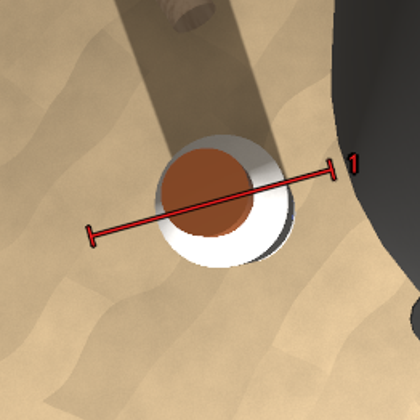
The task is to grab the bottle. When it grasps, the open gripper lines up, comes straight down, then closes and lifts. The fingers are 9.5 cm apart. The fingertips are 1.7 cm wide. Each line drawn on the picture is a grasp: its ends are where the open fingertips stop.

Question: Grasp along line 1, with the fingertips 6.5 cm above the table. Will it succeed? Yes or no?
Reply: Yes
